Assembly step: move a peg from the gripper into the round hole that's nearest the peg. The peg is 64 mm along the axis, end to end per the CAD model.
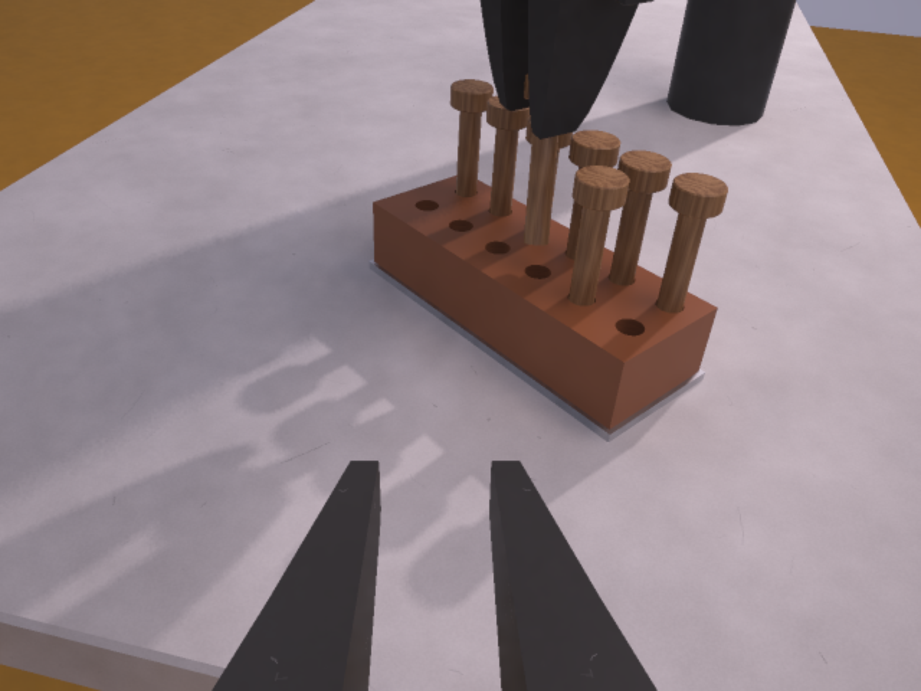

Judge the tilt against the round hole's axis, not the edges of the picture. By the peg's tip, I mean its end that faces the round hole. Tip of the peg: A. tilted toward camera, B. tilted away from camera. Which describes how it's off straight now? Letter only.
A
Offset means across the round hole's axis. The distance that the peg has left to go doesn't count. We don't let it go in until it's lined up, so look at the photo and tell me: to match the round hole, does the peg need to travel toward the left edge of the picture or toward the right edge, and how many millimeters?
Toward the right edge, 2 mm
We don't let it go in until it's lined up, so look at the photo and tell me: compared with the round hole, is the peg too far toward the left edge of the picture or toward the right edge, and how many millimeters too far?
Toward the left edge, 2 mm
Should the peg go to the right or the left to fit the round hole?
It should go to the right.
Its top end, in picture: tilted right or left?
left
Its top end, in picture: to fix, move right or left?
right
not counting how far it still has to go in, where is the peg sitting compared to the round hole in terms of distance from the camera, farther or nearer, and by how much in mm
farther, 3 mm
